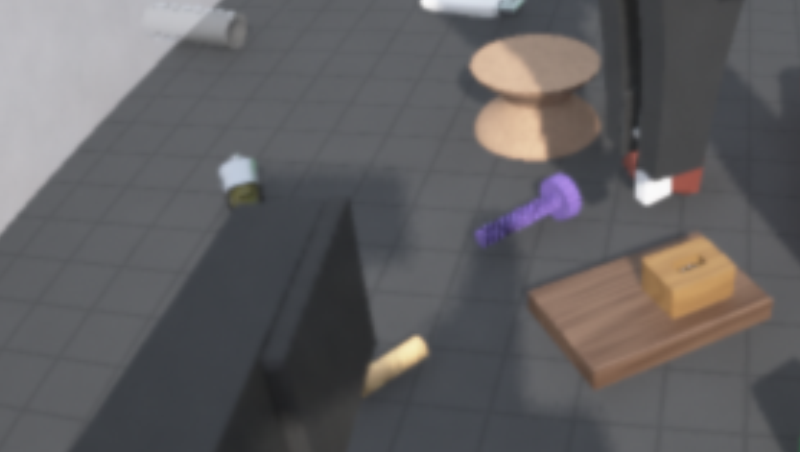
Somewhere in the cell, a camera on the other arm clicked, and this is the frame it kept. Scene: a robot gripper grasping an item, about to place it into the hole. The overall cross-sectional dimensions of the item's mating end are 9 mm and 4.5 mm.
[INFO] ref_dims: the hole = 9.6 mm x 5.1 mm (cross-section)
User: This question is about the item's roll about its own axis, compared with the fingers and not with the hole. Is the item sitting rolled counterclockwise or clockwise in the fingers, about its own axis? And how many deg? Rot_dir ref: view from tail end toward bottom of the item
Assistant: Can't tell exactly from this view: somewhere between 21.0° clockwise and 14.0° counterclockwise. I'd look again from closer, or from another side.

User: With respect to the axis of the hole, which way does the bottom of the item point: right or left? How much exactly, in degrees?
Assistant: 0.1° left

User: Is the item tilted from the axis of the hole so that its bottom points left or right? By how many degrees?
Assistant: 0.1° left

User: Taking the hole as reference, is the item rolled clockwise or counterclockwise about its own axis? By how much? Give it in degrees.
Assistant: Hard to tell from this view: probably between 3.0° clockwise and 32.0° counterclockwise. I'd look again from closer, or from another side.

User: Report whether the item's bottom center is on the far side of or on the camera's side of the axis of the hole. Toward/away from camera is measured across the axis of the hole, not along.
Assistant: Far side

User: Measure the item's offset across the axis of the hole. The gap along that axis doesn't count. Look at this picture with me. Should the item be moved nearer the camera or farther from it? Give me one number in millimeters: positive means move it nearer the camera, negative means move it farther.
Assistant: +2 mm
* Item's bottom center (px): [653, 195]
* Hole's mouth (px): [689, 262]
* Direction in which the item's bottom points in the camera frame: [-0.02, 0.76, 0.65]
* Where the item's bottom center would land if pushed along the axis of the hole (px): [650, 256]
